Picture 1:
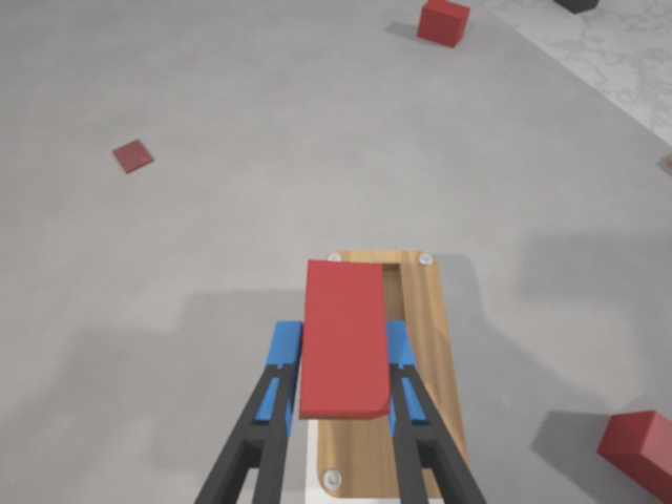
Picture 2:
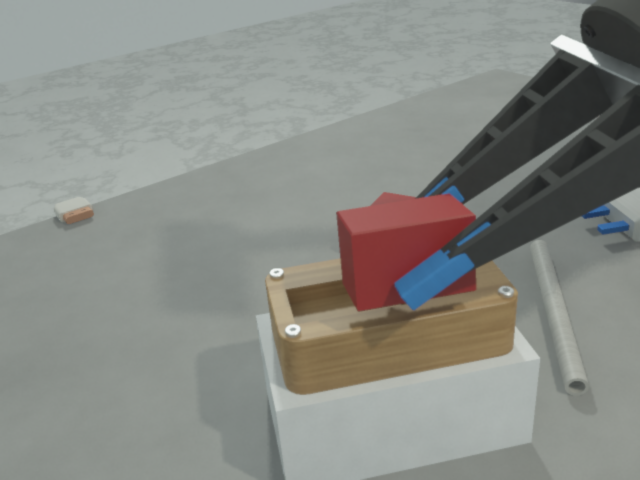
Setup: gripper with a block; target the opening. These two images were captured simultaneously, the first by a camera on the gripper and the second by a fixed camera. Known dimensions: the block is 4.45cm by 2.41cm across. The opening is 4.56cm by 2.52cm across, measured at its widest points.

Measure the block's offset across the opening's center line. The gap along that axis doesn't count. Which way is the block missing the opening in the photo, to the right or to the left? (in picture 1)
It's missing it to the left.
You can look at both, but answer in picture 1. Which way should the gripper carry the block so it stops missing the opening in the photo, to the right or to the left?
It should carry it to the right.
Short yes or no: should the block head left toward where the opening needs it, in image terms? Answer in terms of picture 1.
No
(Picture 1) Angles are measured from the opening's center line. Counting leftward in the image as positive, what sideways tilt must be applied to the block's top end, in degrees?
7°
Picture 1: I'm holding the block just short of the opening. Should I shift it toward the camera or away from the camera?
I should shift it away from the camera.
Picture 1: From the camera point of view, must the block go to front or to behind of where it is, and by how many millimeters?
To behind, 22.6 mm
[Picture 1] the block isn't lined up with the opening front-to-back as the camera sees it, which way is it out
forward, toward the camera
